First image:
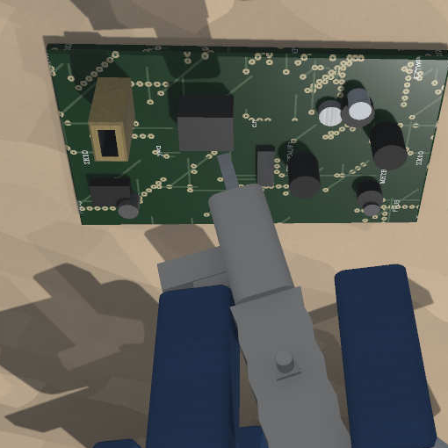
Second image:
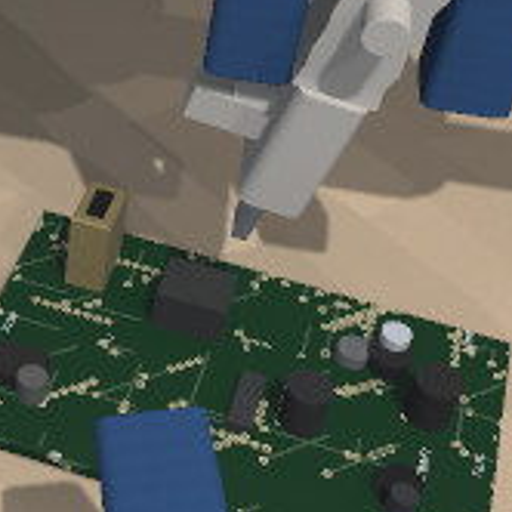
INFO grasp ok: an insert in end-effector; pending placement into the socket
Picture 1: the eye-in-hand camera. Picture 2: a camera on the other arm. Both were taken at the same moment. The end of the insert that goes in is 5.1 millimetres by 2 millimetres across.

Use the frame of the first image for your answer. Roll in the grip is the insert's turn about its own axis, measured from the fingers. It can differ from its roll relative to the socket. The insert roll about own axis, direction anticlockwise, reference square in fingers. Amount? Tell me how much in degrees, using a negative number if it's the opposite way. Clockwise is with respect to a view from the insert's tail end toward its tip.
-1
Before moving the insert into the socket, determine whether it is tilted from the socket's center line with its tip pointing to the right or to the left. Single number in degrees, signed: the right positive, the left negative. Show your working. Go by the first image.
Tip at (225, 163)
30 mm back along its center line: (270, 316)
If it were straight, that would be at (221, 311)
The difference has a component of 50.0 px to the right
At about 7.19 px/mm, that's 50.0 / 7.19 = 7.0 mm
Its tail end leans asin(7.0 / 30) = 13° that way, so its tip points to the left
Final answer: -13
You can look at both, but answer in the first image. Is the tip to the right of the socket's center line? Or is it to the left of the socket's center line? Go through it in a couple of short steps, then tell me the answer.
Tip at (225, 163), socket at (108, 143)
Gap along the axis ≈ 3.9 mm
Pushed straight in, it lands at (225, 148)
Its miss has a component of 117.4 px to the right
Scale that way ≈ 6.16 px/mm
Offset = 117.4 / 6.16 = 19.1 mm
Final answer: right
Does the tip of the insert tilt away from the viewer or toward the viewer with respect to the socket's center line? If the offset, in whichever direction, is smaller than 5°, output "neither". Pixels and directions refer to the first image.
neither
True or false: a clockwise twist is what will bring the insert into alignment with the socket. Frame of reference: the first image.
True
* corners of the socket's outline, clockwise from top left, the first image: (97, 130), (114, 130), (118, 156), (101, 156)
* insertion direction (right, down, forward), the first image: [-0.08, -0.68, 0.72]
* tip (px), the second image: (240, 225)
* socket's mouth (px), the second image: (100, 203)
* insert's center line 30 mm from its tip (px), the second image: (336, 64)
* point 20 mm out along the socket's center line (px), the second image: (114, 84)
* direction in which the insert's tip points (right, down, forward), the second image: [-0.25, 0.57, 0.78]
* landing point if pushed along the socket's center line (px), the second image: (235, 246)
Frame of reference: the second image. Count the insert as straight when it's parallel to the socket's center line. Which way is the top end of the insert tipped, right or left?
It's tipped right.
